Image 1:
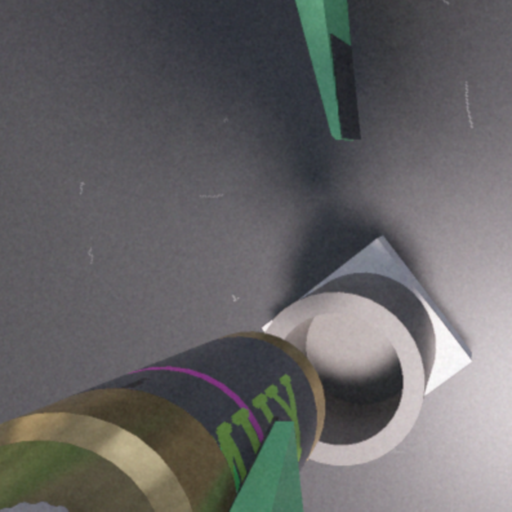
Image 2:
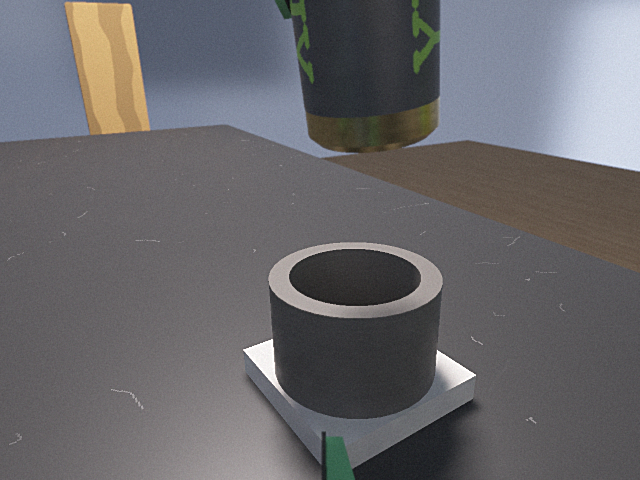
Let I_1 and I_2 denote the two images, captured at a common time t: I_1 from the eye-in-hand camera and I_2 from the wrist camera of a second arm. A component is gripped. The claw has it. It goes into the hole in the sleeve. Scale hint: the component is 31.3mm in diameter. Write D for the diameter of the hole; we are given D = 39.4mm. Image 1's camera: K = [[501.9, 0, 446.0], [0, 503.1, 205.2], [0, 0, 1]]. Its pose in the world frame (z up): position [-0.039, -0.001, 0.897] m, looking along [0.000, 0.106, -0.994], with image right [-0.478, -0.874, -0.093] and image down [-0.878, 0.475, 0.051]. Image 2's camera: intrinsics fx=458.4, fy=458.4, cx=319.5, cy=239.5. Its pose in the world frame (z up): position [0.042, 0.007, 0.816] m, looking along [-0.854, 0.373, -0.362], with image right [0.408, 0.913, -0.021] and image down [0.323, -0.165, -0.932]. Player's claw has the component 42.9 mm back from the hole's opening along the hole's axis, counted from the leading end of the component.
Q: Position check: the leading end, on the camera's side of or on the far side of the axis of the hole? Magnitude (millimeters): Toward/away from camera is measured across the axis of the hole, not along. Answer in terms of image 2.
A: Camera's side, 11.4 mm
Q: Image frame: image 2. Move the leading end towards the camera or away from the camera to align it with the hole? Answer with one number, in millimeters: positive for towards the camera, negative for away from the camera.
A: -11.4
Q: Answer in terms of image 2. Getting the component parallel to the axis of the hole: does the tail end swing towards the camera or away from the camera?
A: Away
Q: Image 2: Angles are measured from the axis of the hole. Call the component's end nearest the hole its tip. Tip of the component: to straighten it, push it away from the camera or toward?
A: Toward
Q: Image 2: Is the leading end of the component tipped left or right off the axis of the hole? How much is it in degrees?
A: Right, 5°
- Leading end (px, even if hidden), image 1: x=251, y=406
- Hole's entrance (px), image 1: x=337, y=379
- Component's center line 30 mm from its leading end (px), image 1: x=173, y=470
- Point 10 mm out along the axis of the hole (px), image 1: x=325, y=394
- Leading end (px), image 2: x=373, y=134
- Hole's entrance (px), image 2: x=354, y=273
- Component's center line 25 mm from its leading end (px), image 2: x=365, y=21
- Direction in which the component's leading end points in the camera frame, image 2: [0.12, 0.87, 0.48]
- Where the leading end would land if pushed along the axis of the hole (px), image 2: x=370, y=291
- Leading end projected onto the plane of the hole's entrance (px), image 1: x=322, y=340
